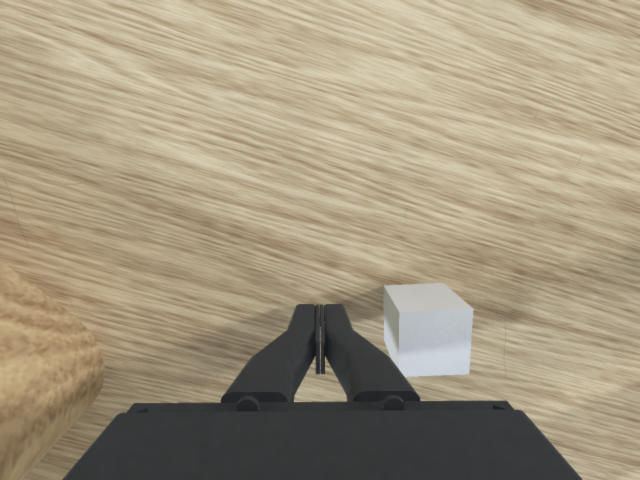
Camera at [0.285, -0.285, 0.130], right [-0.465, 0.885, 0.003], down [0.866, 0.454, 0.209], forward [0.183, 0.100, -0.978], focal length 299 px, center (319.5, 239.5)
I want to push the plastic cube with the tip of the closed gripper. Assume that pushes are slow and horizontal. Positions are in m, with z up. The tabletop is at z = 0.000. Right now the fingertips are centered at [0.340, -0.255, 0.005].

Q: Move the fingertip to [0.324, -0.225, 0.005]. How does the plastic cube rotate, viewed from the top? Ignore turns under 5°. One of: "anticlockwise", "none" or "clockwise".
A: none

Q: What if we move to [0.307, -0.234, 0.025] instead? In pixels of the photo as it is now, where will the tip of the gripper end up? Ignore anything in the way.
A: [411, 294]

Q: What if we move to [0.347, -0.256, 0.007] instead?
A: [311, 332]

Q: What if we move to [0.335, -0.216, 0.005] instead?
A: [399, 345]
